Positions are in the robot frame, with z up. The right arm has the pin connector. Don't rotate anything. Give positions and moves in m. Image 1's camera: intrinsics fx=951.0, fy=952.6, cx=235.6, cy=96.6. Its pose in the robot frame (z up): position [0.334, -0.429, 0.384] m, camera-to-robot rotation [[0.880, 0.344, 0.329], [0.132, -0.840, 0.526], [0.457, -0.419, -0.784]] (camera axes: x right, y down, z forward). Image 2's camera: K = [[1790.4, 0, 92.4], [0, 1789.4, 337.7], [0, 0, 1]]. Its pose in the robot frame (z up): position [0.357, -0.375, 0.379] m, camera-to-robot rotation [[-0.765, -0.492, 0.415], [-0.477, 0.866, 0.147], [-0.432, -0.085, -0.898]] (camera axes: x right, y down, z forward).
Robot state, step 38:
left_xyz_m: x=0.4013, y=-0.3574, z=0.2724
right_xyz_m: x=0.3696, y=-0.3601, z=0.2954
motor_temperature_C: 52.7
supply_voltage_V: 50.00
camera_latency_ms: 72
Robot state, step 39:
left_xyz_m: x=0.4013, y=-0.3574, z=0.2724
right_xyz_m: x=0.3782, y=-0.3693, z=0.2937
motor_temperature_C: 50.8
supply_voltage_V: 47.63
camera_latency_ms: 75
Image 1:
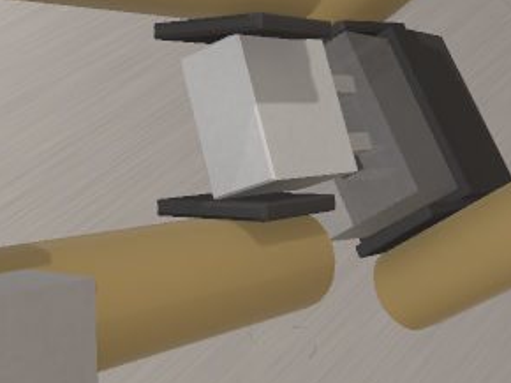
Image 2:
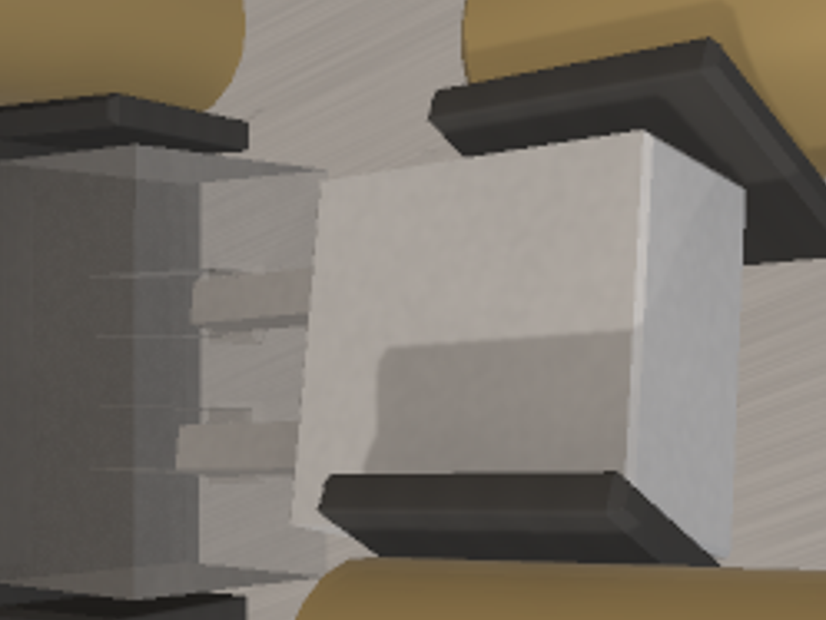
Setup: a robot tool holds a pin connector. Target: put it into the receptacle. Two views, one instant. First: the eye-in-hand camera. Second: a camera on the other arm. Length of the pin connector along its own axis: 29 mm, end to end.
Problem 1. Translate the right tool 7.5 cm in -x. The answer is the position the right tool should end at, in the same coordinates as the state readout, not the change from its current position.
x=0.3032, y=-0.3693, z=0.2937
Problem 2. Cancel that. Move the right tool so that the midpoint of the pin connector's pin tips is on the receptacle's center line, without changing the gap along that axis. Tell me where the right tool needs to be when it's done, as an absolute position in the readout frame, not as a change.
x=0.3769, y=-0.3709, z=0.2885
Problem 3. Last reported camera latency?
75 ms
